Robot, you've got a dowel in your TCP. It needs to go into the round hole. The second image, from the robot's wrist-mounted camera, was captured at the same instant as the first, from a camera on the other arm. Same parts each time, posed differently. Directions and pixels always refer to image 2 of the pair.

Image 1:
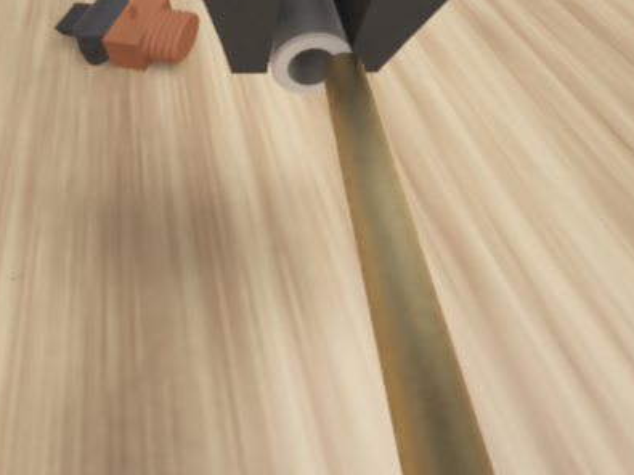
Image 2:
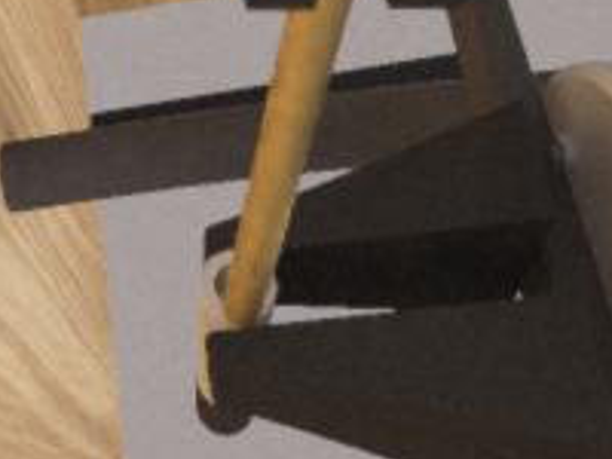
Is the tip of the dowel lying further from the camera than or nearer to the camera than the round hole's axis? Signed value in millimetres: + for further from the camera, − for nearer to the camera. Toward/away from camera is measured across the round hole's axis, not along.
-3.4

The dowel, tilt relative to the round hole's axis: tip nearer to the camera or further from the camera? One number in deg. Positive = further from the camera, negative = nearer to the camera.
-4

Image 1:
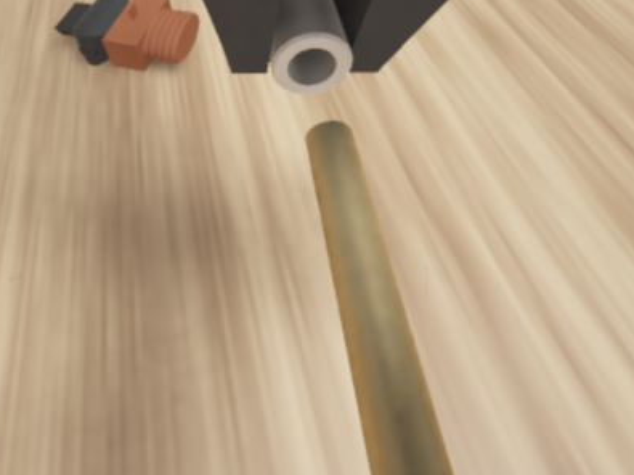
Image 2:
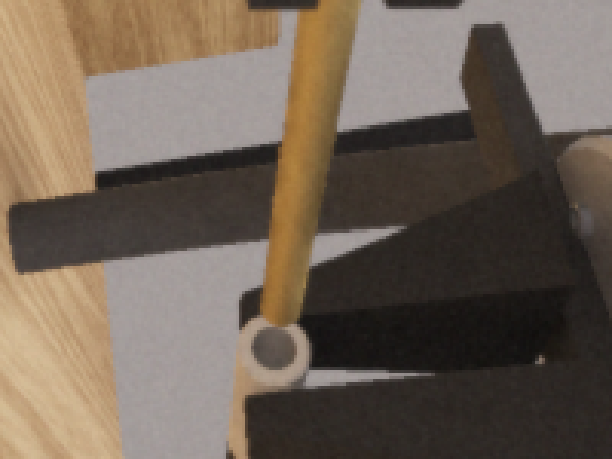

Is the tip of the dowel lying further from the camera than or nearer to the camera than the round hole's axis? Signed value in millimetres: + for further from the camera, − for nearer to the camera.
0.0

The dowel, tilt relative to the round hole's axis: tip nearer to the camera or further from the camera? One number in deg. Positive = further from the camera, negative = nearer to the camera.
0

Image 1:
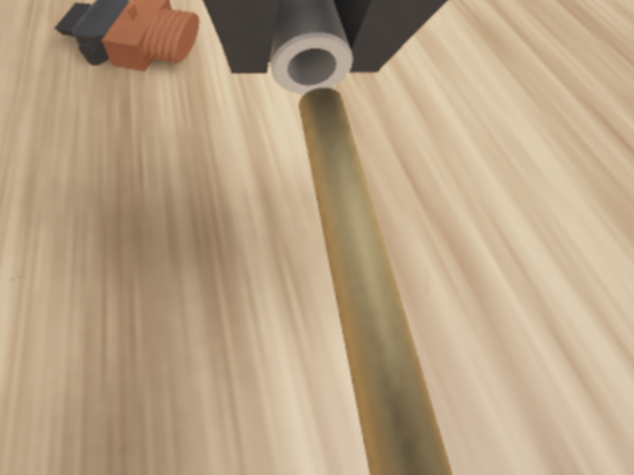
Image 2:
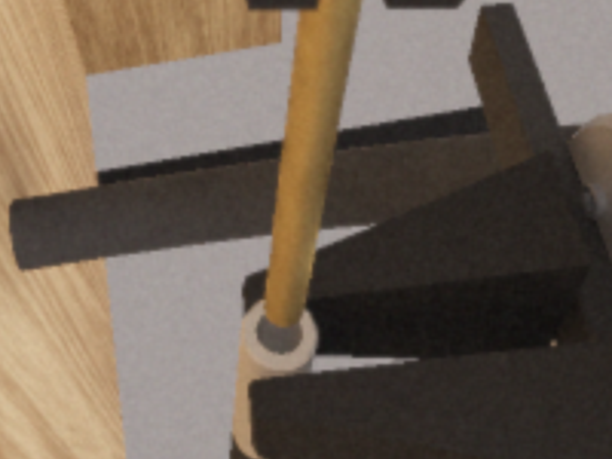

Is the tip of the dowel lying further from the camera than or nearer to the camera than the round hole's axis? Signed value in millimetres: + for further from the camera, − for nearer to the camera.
0.1

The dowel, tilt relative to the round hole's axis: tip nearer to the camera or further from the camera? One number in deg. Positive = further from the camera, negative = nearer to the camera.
0

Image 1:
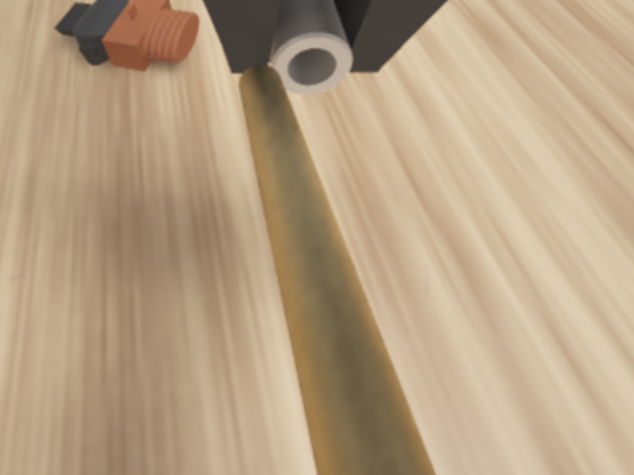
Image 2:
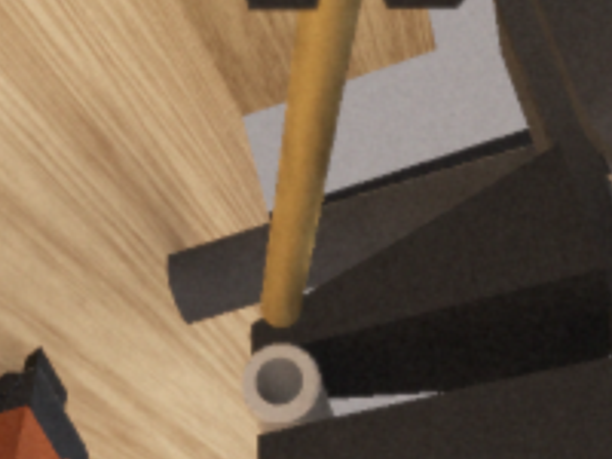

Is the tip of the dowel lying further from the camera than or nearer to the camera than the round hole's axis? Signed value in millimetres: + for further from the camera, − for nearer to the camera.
6.0

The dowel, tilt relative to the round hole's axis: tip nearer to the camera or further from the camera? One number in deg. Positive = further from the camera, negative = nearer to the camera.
7

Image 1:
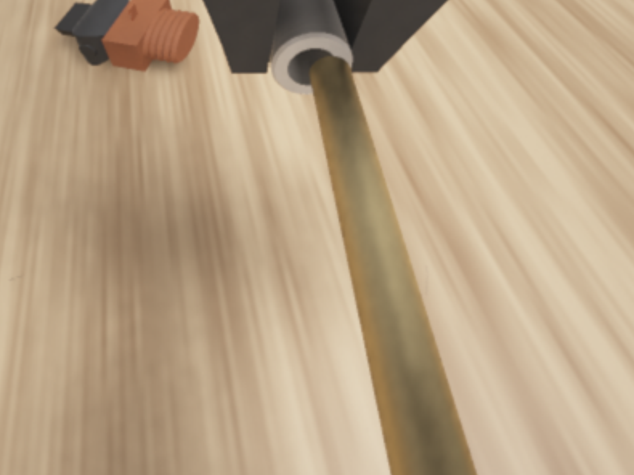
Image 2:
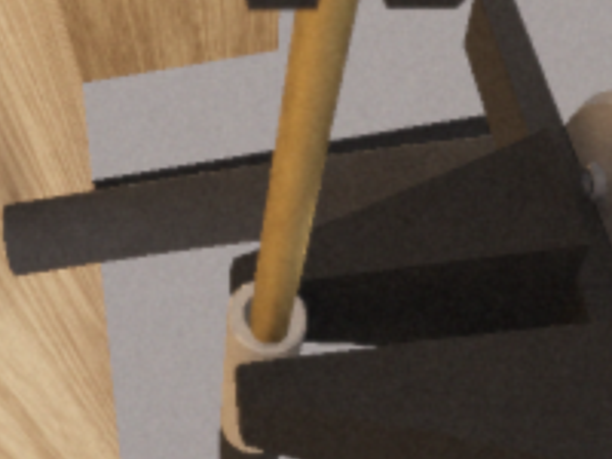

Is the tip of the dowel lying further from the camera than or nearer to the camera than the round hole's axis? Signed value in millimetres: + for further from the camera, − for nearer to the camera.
-1.9

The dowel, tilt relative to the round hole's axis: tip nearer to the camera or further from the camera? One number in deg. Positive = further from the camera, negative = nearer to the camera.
-2
